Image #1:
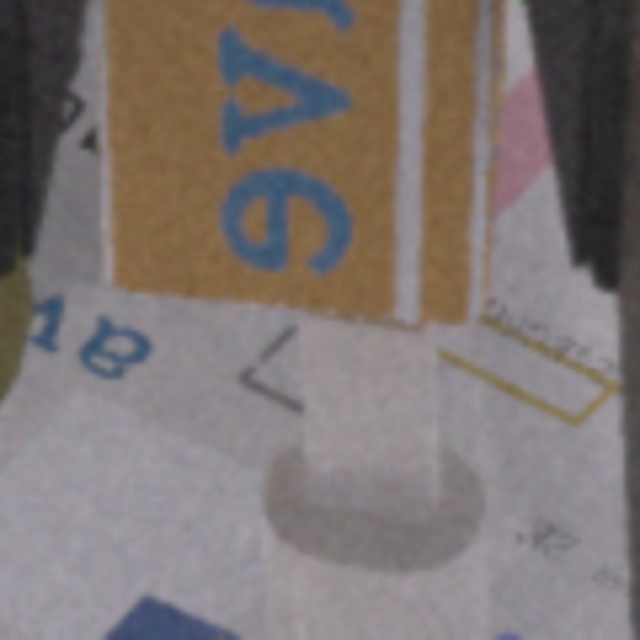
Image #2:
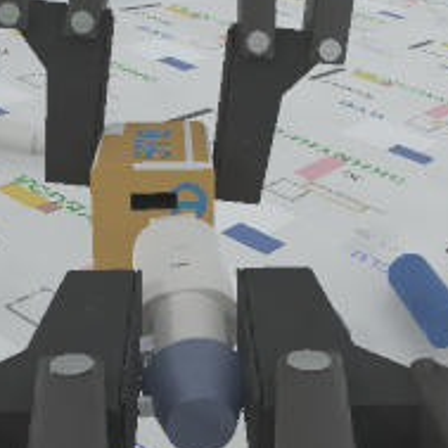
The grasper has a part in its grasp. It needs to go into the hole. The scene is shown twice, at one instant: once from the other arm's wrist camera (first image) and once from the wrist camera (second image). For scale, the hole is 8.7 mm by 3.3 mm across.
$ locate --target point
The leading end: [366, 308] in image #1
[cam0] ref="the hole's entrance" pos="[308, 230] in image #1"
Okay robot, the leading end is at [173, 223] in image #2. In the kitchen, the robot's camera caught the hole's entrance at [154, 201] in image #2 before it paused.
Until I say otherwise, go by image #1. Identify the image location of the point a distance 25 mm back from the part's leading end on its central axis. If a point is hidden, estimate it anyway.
[377, 613]
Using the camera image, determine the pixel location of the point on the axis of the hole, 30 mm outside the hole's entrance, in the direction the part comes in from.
[306, 605]
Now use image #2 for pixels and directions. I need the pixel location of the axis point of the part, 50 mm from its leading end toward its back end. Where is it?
[189, 343]
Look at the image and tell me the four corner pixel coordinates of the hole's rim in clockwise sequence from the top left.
[131, 193], [176, 192], [176, 209], [131, 210]
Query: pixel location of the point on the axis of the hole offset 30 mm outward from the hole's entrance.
[151, 257]
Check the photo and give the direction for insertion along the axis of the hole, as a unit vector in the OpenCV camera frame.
[-0.03, -0.22, 0.97]
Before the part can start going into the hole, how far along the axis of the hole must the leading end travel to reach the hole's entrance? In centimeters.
0.72 cm
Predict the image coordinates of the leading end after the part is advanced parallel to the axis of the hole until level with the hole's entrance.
[173, 210]
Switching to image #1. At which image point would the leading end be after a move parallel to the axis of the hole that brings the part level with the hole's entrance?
[368, 215]
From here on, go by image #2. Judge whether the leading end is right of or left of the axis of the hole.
Right
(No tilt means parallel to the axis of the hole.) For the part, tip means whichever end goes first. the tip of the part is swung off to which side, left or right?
left
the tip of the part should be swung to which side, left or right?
right
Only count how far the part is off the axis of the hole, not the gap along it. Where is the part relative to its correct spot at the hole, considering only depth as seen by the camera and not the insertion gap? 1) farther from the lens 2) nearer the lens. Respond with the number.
1
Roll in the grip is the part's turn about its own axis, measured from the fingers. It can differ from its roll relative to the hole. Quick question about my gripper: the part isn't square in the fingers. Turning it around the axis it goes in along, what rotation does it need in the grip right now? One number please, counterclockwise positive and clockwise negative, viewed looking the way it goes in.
-6°
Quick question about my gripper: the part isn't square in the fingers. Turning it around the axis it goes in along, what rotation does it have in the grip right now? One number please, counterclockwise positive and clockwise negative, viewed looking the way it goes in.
6°
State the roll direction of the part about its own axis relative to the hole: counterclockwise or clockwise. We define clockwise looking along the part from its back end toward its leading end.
Counterclockwise
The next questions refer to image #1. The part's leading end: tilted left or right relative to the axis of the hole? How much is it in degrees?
Left, 2°
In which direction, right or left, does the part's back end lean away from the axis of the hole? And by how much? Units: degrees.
Right, 2°
